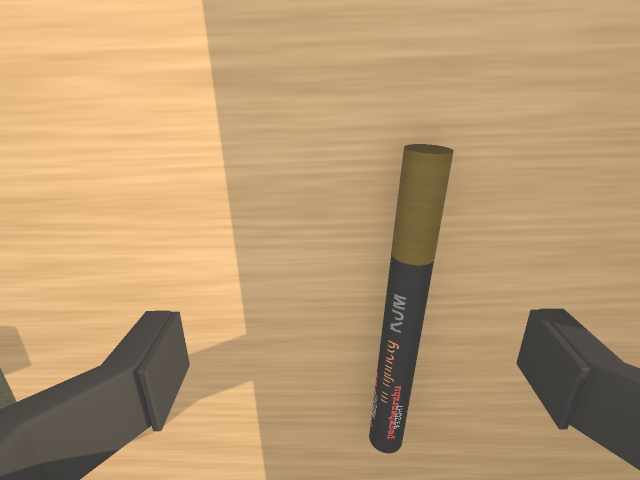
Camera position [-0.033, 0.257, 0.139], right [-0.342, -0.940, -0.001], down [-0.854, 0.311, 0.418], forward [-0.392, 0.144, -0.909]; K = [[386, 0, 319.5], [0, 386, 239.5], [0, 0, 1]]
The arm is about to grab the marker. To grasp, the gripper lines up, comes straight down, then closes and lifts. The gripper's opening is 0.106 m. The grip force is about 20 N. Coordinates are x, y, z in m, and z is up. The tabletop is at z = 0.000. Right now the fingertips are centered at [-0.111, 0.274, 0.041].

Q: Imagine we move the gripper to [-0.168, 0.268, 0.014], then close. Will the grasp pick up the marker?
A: No

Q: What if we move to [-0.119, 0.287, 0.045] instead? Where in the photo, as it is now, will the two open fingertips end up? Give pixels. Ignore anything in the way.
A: [158, 377] and [490, 376]

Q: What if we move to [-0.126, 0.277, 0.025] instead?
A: [210, 344] and [499, 343]

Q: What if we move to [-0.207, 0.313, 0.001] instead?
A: [231, 447] and [434, 446]

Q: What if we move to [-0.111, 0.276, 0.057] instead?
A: [158, 378] and [539, 377]
